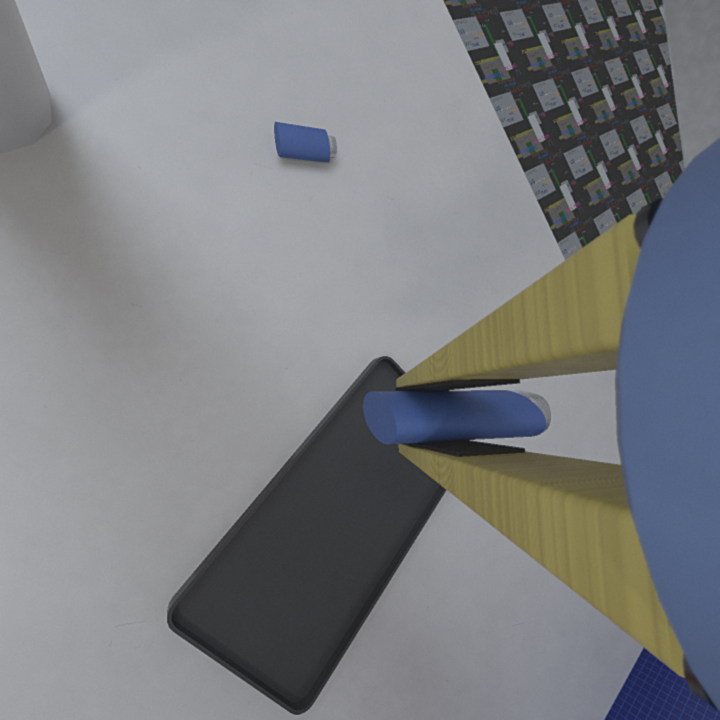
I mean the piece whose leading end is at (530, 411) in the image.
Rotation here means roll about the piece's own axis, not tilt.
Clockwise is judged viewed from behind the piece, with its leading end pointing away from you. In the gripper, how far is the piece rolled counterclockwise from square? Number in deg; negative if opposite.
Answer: -13

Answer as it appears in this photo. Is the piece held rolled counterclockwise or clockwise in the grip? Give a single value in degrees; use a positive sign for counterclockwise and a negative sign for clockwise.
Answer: -13
